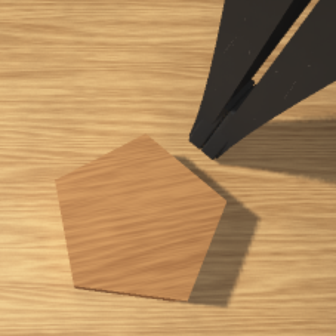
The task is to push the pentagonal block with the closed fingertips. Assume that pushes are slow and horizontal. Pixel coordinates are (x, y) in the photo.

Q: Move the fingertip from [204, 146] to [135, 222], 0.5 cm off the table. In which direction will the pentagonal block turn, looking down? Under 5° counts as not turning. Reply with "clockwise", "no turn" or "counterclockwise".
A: no turn
